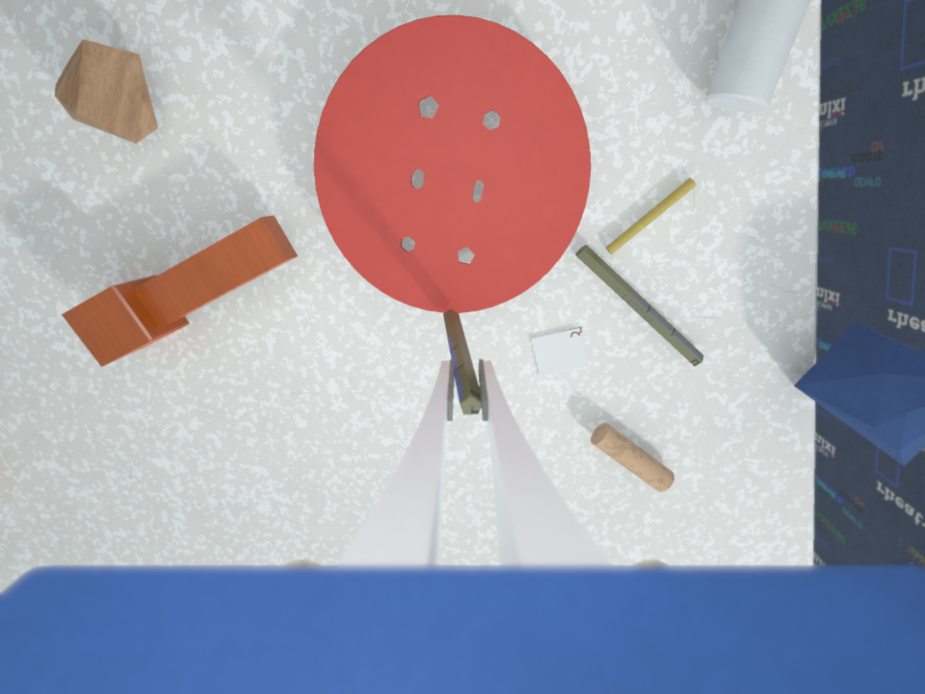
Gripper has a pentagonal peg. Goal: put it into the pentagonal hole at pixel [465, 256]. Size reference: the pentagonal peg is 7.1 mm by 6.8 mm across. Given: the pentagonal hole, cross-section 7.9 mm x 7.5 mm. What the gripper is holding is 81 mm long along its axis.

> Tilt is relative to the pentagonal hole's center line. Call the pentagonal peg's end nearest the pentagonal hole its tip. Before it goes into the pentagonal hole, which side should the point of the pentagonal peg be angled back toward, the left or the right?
It should be angled back toward the right.

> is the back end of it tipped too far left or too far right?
right

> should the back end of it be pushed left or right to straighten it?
left

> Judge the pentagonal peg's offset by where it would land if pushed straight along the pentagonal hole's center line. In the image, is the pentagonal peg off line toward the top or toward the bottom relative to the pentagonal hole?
Toward the bottom

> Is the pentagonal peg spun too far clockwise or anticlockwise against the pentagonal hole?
anticlockwise

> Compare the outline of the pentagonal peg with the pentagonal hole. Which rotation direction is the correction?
Clockwise

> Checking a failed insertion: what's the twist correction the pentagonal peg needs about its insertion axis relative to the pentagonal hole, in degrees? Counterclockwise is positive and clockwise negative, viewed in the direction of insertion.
-10.6°

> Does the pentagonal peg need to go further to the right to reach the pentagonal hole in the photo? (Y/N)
Y

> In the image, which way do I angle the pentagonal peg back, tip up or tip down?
Tip down
